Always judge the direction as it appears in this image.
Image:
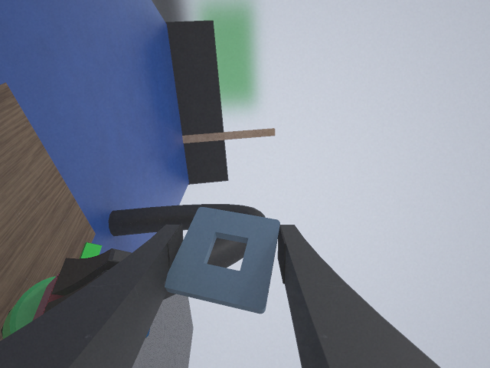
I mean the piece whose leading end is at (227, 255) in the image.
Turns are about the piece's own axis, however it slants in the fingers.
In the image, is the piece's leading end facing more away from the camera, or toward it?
Away
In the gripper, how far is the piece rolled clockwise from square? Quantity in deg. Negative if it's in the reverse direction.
+13
